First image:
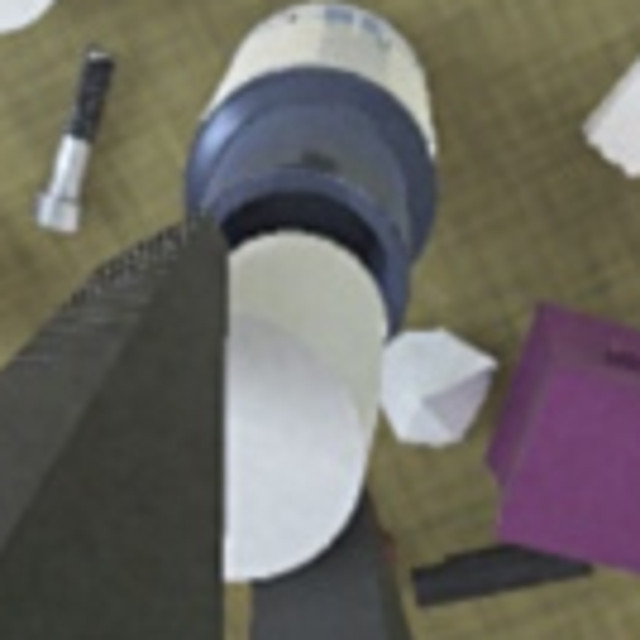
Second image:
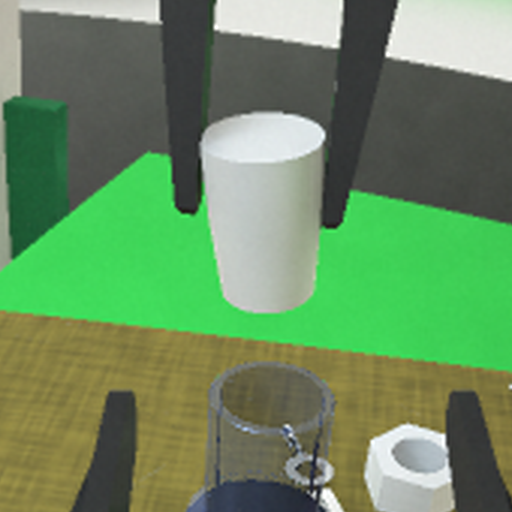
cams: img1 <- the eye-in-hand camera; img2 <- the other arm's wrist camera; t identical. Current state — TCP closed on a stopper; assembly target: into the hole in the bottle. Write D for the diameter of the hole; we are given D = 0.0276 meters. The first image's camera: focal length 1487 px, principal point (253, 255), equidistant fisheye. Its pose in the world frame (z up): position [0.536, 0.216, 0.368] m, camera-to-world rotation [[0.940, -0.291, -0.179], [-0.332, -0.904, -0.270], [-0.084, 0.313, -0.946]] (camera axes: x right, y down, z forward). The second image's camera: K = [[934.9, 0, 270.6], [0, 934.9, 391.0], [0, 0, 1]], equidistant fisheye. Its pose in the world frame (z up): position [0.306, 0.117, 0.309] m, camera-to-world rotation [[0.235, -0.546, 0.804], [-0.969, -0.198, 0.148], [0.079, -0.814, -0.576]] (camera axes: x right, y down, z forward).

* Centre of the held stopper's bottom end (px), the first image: (293, 324)
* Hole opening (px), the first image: (295, 282)
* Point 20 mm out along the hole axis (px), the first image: (286, 333)
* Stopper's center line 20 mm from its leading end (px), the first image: (261, 378)
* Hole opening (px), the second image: (272, 395)
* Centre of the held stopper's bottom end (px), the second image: (268, 287)
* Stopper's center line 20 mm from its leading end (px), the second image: (265, 216)
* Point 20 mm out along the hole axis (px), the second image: (278, 330)
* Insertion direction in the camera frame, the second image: [-0.08, 0.81, 0.58]
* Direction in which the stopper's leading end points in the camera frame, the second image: [0.03, 0.77, 0.63]
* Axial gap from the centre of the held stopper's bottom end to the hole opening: 29.9 mm
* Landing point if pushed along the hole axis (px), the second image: (259, 385)
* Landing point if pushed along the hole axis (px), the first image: (305, 248)
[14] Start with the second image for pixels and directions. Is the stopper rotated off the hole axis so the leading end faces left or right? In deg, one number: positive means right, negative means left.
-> 6.2
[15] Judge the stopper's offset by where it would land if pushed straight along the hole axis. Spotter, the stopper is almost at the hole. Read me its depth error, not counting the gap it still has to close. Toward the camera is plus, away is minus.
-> -3.8 mm
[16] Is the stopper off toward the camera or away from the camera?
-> away from the camera
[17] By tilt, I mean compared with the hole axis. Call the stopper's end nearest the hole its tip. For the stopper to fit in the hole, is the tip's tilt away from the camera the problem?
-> Yes
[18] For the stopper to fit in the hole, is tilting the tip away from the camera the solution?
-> No
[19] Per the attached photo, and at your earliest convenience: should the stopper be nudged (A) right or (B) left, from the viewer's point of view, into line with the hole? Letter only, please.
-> A
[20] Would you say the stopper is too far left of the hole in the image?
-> Yes
